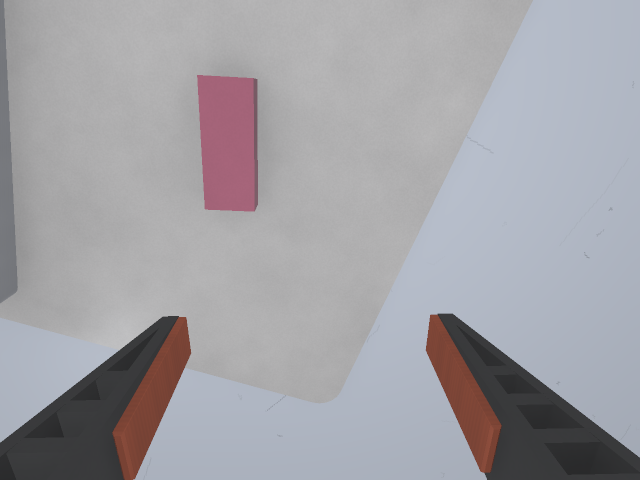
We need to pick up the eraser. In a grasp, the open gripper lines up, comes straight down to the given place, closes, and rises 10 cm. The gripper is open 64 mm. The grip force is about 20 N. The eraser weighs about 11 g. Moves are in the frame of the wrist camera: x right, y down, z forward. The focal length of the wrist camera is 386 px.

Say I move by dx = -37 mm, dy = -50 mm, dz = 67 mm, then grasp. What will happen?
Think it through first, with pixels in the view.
Open fingertips: [157, 183] and [303, 183]
Their height above the table: 6 mm
Way in: clear.
The fingers overlap it by 6 mm from their tips.
Width at the pads: 21 mm
Once gripped, the pads press on it head-on.
Weight: about 11 g
Center of mass: [230, 145], 16 mm horizontally from the middle of where it's gripped
The pads can hold that.
Answer: It's held firmly, and lifts cleanly.
